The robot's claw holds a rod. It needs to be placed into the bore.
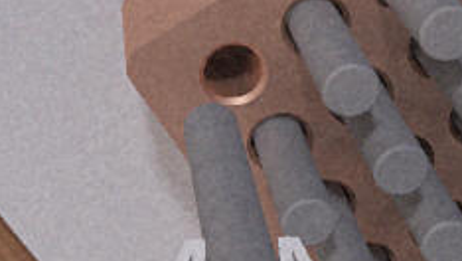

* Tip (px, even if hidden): [210, 125]
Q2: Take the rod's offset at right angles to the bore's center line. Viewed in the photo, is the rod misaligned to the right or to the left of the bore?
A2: Left
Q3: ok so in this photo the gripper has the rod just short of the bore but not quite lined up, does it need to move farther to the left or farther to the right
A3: farther to the right
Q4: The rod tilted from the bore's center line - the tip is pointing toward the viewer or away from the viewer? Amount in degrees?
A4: 0.0 degrees
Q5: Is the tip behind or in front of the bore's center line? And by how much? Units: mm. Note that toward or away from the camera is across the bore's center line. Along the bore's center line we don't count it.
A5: 1.1 mm behind
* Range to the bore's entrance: 20.8 cm
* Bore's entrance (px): [233, 73]
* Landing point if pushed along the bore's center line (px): [201, 87]
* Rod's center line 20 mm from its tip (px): [223, 181]
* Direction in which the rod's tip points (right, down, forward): [-0.07, -0.33, 0.94]
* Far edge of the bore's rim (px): [240, 99]
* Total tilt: 0.0 degrees
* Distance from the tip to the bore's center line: 7.6 mm
